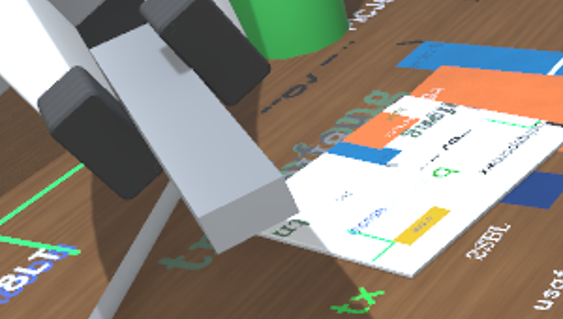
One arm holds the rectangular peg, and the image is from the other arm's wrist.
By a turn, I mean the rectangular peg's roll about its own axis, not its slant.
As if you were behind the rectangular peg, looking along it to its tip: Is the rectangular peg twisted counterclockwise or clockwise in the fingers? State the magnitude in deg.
Counterclockwise, 18°

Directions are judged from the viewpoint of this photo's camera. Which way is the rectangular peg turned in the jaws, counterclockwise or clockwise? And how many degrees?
Clockwise, 18°
